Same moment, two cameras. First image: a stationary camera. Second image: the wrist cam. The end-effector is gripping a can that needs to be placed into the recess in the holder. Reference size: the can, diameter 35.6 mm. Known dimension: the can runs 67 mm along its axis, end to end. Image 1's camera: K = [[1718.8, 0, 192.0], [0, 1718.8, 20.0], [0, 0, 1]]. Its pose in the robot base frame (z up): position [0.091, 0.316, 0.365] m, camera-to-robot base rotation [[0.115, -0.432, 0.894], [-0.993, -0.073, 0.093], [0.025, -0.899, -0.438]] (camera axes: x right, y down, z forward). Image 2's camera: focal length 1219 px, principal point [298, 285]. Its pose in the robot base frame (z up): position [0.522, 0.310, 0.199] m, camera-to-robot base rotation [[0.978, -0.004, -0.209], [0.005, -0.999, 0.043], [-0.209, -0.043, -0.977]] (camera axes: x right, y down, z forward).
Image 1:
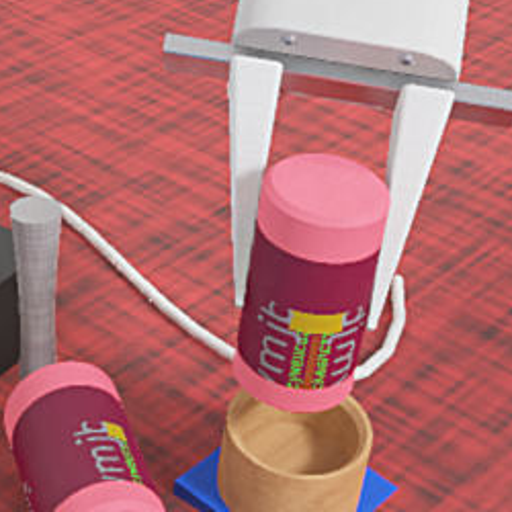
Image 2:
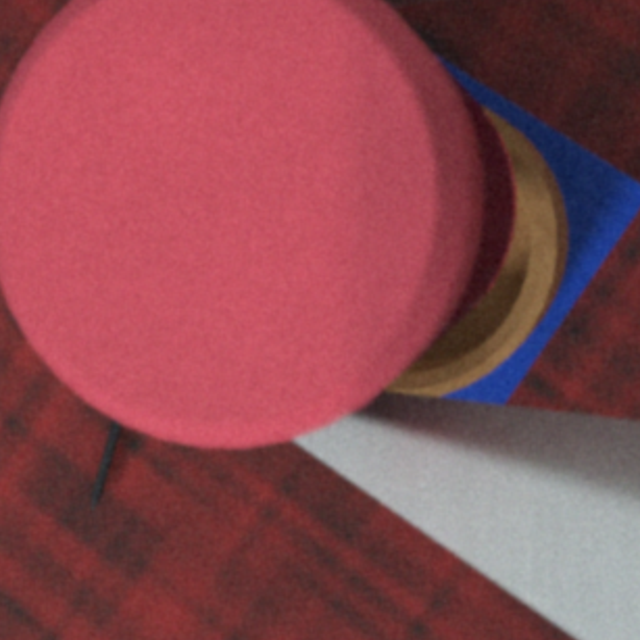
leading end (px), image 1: [291, 376]
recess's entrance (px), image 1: [299, 425]
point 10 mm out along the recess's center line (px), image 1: [304, 400]
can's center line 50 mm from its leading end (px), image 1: [318, 236]
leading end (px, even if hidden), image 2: [371, 205]
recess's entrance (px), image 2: [393, 242]
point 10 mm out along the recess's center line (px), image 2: [378, 244]
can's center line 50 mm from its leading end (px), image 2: [270, 200]
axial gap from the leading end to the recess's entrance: 17.4 mm
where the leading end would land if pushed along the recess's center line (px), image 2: [398, 206]
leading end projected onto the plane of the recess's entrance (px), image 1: [283, 420]
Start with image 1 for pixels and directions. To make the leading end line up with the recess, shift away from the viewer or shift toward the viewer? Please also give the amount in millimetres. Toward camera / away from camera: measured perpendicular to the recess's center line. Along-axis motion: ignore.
toward, 0.5 mm
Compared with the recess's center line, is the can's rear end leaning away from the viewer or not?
yes
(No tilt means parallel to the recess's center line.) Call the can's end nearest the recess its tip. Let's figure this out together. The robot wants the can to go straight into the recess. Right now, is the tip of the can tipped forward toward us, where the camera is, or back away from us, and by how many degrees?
Forward toward us, 2.9 degrees.
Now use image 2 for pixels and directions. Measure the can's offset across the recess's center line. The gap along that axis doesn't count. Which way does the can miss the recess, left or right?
right
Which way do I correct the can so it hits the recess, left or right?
left
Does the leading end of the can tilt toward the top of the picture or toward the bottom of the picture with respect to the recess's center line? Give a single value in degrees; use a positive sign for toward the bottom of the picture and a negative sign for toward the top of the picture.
0.0
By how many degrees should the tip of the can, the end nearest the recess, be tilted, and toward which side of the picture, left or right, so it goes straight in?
2.9° to the right
